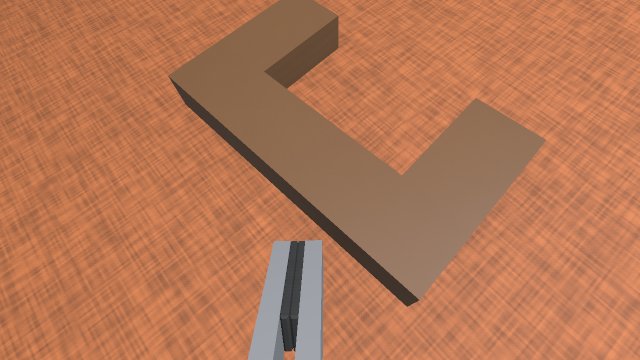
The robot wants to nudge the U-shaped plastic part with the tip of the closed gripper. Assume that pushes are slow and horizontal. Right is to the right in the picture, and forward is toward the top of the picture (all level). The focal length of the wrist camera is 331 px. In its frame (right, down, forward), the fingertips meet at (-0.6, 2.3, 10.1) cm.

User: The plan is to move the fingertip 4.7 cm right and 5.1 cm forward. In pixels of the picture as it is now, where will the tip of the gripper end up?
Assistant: (429, 117)

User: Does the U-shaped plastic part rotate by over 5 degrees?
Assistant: Yes

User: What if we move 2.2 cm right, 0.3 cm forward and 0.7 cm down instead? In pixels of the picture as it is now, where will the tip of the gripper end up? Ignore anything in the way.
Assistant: (370, 250)
